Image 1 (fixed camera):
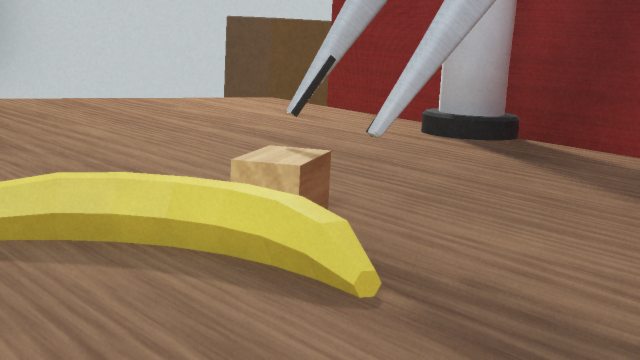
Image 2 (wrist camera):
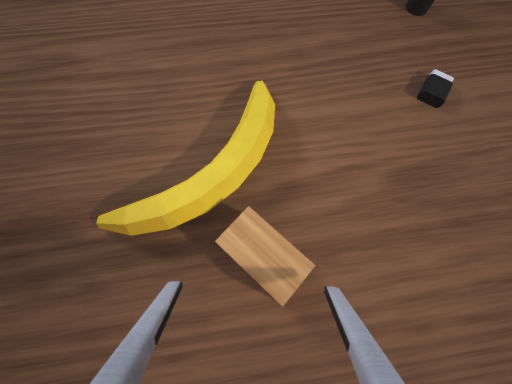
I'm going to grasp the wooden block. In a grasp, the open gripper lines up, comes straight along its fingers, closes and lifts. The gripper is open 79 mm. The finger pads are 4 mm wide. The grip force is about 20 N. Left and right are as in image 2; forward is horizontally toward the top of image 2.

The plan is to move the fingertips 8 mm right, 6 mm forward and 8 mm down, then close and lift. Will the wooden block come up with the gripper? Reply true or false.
false
